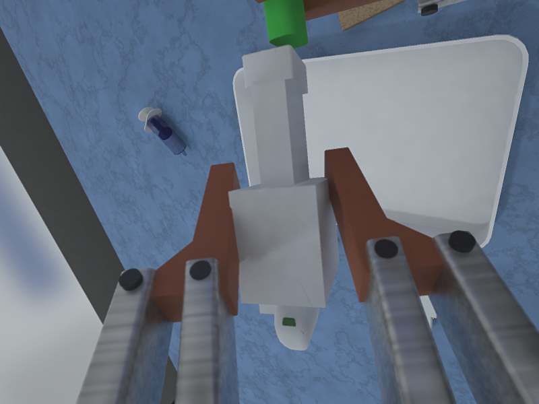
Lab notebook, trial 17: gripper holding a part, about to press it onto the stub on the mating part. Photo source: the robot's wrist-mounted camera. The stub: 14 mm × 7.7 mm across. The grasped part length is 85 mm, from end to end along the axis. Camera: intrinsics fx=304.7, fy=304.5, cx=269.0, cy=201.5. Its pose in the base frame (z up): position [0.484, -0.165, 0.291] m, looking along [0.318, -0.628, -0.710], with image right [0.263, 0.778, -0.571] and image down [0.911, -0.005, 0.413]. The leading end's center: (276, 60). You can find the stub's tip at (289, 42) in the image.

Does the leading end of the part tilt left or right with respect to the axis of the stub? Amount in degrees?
3° right
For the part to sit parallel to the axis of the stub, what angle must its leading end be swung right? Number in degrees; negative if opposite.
-3
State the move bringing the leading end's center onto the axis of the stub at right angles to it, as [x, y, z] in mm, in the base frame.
[0.0, 5.2, -0.1]
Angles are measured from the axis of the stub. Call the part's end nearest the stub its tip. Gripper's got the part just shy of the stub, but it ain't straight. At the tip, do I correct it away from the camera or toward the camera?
Toward
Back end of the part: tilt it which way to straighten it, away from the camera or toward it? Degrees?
Away from the camera, 5°
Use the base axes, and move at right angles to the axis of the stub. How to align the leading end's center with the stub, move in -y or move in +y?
+y
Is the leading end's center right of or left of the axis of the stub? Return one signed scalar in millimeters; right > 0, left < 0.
-4.4
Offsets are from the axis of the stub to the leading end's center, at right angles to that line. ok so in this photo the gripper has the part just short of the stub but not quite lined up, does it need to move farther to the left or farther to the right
farther to the right
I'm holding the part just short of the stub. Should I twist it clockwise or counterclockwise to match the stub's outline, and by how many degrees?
Counterclockwise, 9 degrees.
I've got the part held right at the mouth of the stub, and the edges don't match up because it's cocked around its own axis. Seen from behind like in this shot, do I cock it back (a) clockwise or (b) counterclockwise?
b
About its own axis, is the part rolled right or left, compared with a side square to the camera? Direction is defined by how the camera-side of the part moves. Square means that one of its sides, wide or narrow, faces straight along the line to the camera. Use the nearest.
left
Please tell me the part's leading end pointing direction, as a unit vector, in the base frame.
[-0.96, 0.00, -0.27]
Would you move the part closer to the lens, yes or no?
Yes
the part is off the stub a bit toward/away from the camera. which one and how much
away, 2.7 mm
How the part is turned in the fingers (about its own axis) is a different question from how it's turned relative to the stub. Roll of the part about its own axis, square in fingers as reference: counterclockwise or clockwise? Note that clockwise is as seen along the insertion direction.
counterclockwise
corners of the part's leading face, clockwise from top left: (240, 55), (290, 43), (306, 65), (265, 74)
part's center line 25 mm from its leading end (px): (284, 148)
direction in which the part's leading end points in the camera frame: [-0.10, -0.99, -0.11]
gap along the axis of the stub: 3.4 mm
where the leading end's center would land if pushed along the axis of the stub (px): (274, 48)
